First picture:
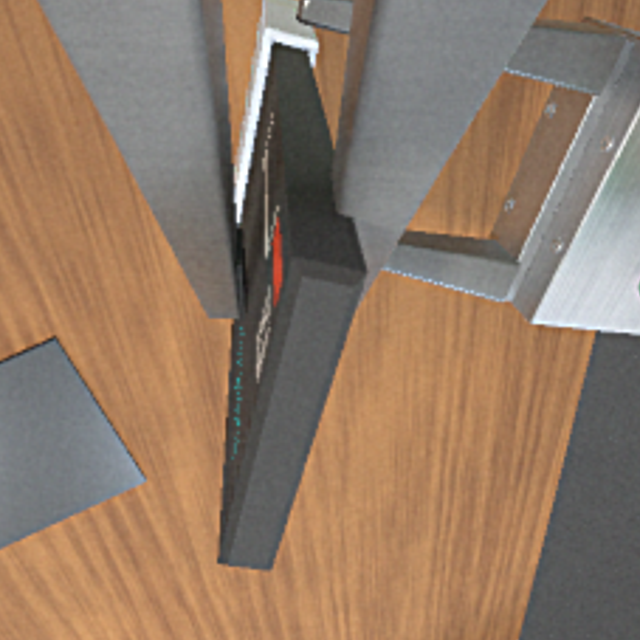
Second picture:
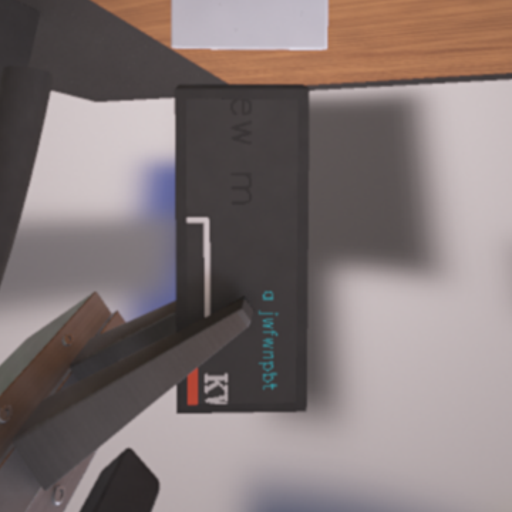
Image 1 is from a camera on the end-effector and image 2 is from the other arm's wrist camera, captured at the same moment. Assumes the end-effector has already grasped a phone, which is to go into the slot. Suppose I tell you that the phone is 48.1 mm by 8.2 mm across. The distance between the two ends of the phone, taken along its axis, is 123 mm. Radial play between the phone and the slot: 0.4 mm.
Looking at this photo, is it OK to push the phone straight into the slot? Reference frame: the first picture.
Not yet. Shift the phone 2.5 mm toward the bottom of the picture. Then slide it straight in.
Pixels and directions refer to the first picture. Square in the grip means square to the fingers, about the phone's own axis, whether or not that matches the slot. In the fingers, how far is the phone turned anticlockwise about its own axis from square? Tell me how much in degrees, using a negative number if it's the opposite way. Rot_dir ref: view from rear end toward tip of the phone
-11
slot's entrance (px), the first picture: [269, 147]
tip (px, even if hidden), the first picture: [269, 151]
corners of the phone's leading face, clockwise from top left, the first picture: [278, 48], [300, 54], [262, 238], [242, 234]
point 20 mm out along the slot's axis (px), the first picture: [270, 170]
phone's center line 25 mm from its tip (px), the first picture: [270, 184]
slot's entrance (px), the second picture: [249, 48]
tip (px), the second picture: [242, 84]
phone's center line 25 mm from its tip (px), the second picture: [242, 151]
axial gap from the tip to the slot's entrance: 13.1 mm
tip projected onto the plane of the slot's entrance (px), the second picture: [242, 48]
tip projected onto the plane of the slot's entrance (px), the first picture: [269, 137]
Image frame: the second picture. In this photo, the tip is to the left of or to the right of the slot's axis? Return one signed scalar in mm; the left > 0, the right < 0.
2.4
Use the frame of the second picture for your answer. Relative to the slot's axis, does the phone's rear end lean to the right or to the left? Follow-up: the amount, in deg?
0°
